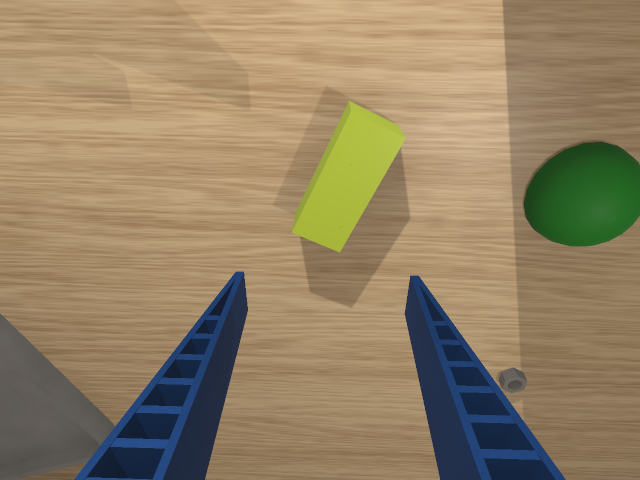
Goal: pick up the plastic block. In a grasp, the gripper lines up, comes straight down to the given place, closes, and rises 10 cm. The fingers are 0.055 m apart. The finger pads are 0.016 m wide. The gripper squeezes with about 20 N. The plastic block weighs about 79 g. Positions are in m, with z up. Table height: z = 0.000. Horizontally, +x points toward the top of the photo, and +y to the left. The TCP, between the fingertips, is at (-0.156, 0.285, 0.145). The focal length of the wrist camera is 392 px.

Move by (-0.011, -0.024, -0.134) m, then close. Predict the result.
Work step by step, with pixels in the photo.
Open fingertips: (322, 178) and (407, 180)
Their height above the table: 0.011 m
Way in: a finger hits the plastic block at (318, 177).
Answer: A finger hits the plastic block on the way in.
